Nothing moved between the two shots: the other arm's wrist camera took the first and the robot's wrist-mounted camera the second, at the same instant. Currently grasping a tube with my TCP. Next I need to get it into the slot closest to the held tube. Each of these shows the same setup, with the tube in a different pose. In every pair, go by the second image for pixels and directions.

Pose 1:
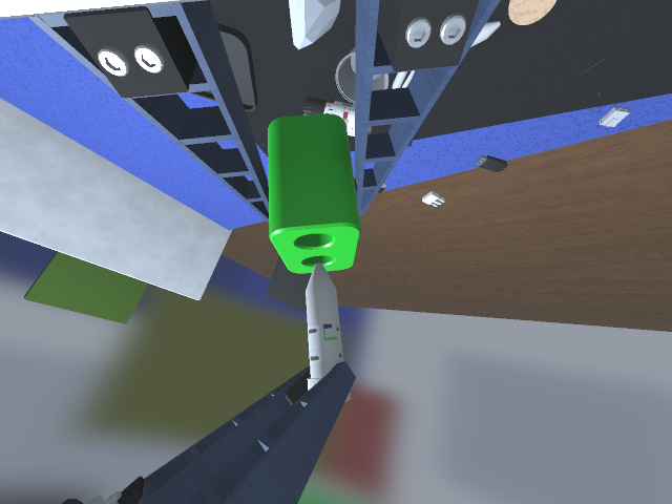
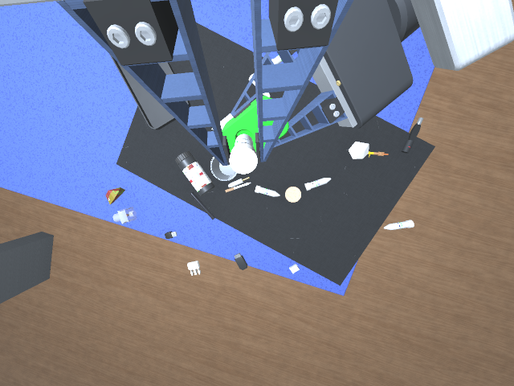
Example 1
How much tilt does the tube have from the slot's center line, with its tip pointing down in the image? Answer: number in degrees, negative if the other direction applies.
0
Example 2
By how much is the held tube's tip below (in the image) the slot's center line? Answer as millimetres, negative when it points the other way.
0.0
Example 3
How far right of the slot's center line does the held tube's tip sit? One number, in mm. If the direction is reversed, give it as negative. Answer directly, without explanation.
0.0

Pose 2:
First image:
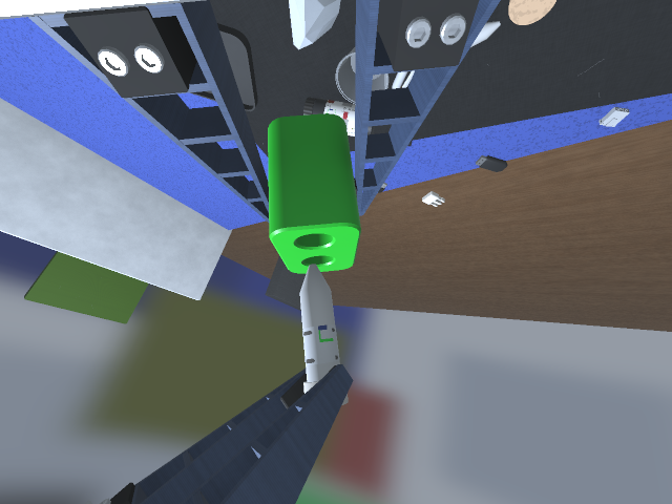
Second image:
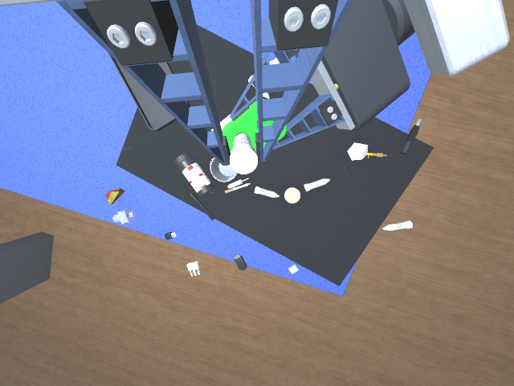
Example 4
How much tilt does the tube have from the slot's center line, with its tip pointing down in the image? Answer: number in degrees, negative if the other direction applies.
-1
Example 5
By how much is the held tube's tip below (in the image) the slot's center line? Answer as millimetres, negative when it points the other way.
-3.2
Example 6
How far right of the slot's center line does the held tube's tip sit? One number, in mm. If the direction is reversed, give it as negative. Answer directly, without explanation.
-0.4

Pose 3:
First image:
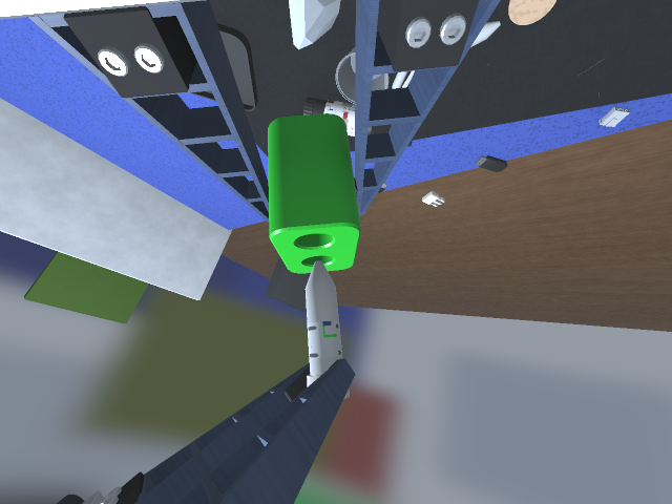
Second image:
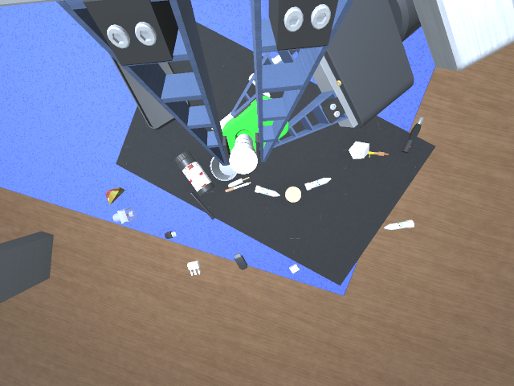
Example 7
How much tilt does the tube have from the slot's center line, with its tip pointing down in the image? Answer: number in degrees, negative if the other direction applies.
0
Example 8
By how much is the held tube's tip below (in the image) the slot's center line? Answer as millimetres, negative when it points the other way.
-0.1
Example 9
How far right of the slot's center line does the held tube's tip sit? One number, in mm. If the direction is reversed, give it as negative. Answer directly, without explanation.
0.0

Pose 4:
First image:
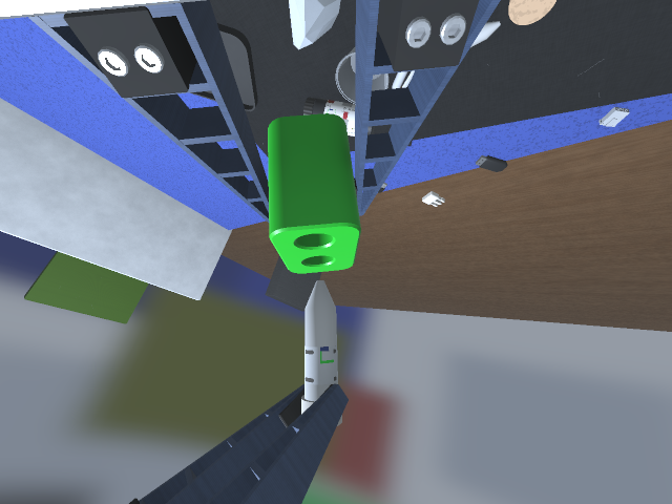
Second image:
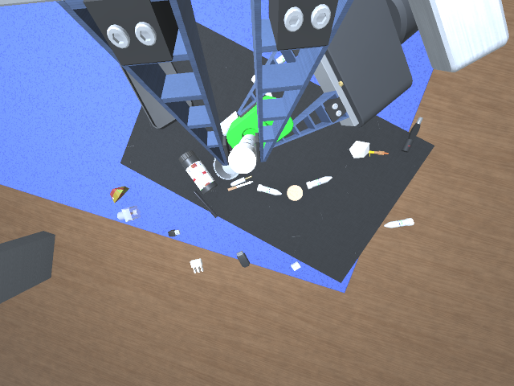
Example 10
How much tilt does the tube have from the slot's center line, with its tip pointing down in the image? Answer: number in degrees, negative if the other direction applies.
0
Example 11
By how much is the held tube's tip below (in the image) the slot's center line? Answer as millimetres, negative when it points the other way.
0.0
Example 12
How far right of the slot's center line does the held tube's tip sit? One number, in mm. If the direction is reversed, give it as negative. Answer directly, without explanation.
0.2
